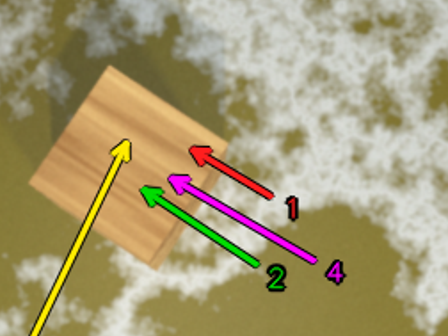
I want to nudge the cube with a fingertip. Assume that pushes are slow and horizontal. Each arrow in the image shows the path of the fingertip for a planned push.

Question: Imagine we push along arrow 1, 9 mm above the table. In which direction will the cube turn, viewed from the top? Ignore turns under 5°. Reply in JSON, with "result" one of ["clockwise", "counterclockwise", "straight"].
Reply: {"result": "counterclockwise"}
